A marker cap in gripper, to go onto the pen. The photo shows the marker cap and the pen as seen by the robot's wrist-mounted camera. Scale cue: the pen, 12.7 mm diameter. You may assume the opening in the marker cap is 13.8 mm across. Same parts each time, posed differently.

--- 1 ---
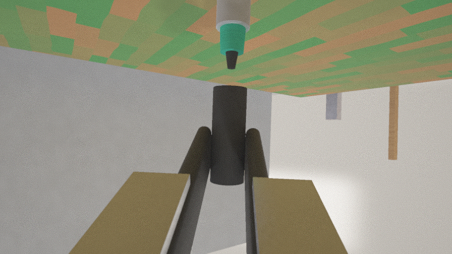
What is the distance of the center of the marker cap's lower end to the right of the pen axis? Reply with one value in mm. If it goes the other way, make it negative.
0
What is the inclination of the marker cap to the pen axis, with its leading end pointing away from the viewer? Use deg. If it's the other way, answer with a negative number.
-3
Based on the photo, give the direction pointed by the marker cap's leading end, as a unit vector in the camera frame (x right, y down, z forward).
[0.04, -1.00, -0.02]
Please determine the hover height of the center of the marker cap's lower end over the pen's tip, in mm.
9 mm

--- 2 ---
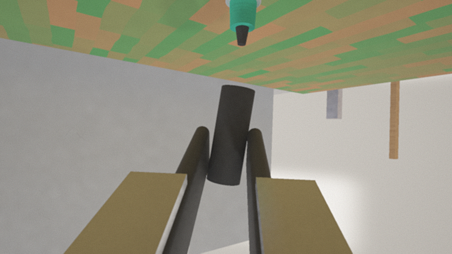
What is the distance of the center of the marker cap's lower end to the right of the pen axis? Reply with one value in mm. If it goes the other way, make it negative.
-1
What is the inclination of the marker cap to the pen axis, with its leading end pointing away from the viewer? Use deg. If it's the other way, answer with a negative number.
-2
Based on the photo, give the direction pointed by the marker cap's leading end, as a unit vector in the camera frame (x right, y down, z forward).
[0.16, -0.99, -0.01]
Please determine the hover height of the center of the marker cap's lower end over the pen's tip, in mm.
19 mm

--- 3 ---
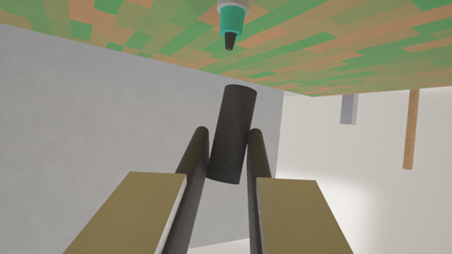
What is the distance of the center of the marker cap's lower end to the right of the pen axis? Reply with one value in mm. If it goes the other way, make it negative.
8
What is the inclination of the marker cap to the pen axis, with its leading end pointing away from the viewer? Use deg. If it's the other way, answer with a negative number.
6
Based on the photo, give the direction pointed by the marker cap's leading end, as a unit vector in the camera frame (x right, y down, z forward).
[0.20, -0.97, 0.11]
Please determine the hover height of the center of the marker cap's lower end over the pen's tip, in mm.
20 mm

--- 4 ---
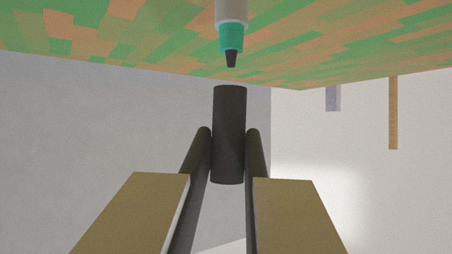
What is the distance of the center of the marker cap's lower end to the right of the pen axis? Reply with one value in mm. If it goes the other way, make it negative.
0
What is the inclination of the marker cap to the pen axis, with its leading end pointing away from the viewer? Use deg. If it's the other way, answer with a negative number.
1
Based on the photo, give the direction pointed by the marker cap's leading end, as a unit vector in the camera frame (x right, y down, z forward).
[0.04, -1.00, 0.03]
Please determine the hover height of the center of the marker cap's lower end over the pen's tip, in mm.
10 mm

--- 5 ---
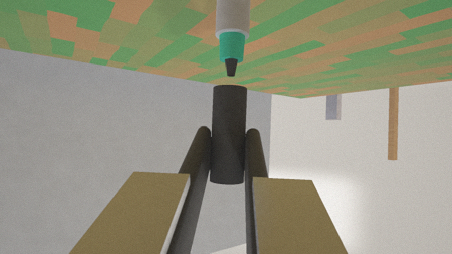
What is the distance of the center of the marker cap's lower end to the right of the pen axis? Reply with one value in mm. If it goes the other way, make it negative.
0
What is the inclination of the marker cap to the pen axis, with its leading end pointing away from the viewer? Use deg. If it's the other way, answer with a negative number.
0
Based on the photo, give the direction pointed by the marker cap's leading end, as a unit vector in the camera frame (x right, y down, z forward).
[0.04, -1.00, 0.03]
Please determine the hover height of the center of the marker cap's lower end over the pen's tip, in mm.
6 mm

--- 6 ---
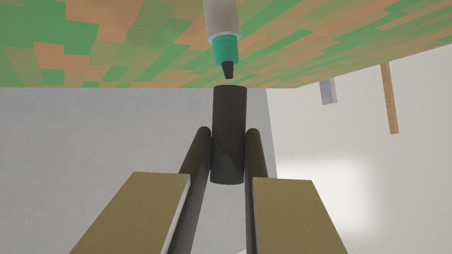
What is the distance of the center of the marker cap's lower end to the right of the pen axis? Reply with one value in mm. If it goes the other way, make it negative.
0
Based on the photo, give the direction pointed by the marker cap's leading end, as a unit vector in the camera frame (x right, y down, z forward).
[0.04, -1.00, 0.03]
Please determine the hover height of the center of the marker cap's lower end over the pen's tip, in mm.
5 mm

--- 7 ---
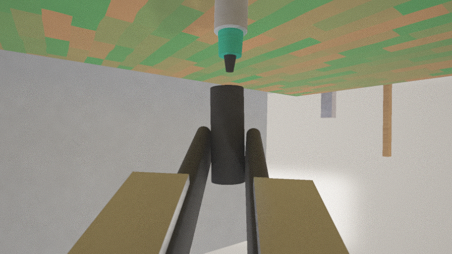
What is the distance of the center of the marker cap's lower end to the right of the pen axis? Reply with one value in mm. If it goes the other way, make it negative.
-1
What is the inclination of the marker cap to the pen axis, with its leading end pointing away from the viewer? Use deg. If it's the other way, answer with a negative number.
0
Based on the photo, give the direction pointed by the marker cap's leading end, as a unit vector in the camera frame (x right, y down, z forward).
[-0.01, -1.00, 0.02]
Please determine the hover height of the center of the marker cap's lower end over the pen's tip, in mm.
8 mm

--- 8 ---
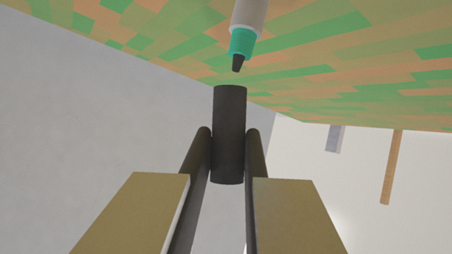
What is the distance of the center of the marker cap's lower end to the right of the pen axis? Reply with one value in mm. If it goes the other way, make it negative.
0
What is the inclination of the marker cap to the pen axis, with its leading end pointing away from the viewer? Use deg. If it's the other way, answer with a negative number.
-2
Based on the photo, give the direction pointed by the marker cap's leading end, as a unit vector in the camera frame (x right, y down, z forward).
[0.04, -1.00, 0.03]
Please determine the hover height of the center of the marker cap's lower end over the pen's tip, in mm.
9 mm
